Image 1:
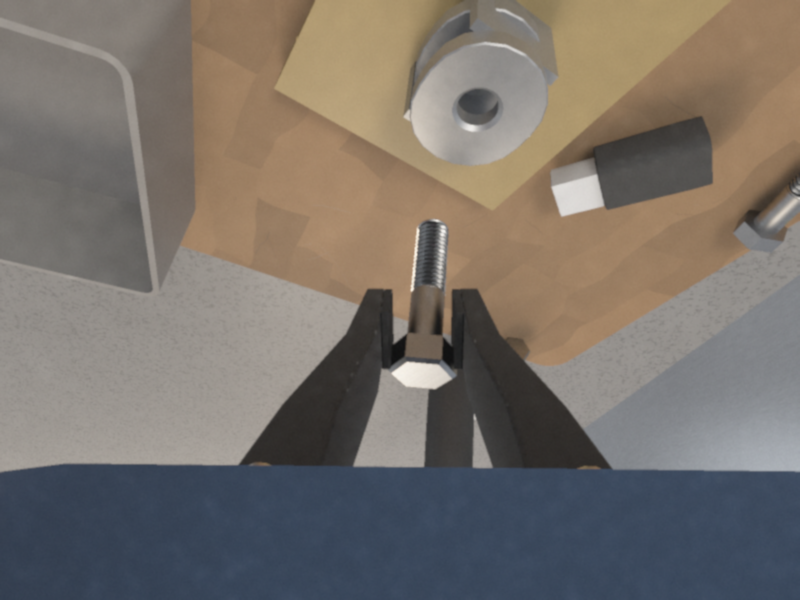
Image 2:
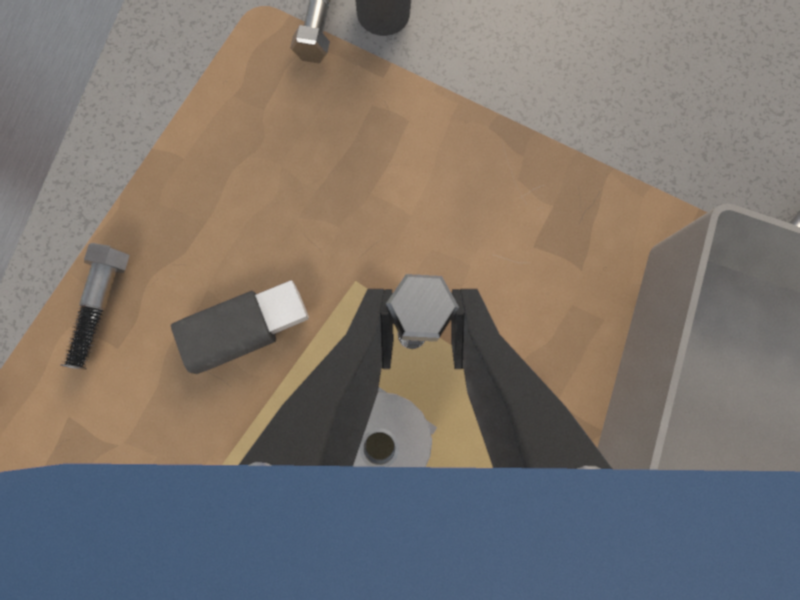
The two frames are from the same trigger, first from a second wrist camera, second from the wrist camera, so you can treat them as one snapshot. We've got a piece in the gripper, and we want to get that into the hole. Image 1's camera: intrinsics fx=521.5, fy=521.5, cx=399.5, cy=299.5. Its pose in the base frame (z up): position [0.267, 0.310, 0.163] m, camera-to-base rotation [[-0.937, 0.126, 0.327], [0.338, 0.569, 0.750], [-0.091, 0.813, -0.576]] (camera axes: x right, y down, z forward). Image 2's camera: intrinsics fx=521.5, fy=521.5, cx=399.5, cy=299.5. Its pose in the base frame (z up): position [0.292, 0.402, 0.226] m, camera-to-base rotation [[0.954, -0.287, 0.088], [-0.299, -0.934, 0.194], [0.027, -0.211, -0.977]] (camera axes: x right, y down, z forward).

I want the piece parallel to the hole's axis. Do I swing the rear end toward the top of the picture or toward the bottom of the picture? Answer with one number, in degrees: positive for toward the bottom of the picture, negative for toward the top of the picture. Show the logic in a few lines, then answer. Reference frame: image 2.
Tip at (411, 335)
50 mm back along its center line: (422, 306)
If it were straight, that would be at (421, 306)
The difference has a component of 0.0 px toward the top of the picture
At about 3.96 px/mm, that's 0.0 / 3.96 = 0.0 mm
Its rear end leans asin(0.0 / 50) = 0° that way
=> 0

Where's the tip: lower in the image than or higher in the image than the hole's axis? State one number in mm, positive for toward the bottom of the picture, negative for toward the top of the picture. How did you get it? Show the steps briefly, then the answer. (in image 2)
Tip at (411, 335), hole at (379, 448)
Gap along the axis ≈ 7.6 mm
Pushed straight in, it lands at (410, 338)
Its miss has a component of 110.1 px toward the top of the picture
Scale that way ≈ 2.92 px/mm
Offset = 110.1 / 2.92 = 37.7 mm
=> -37.7

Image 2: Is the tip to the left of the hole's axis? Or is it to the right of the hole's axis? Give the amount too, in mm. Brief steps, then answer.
Tip at (411, 335), hole at (379, 448)
Gap along the axis ≈ 7.6 mm
Pushed straight in, it lands at (410, 338)
Its miss has a component of 31.4 px right
Scale that way ≈ 2.88 px/mm
Offset = 31.4 / 2.88 = 10.9 mm
=> 10.9 mm right
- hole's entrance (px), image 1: (477, 110)
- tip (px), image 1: (433, 229)
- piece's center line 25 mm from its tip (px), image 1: (428, 292)
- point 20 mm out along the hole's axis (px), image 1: (477, 160)
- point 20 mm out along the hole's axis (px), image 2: (378, 453)
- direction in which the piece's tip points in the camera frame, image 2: [-0.03, 0.21, 0.98]
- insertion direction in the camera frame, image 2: [-0.03, 0.21, 0.98]
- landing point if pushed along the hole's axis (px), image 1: (434, 211)
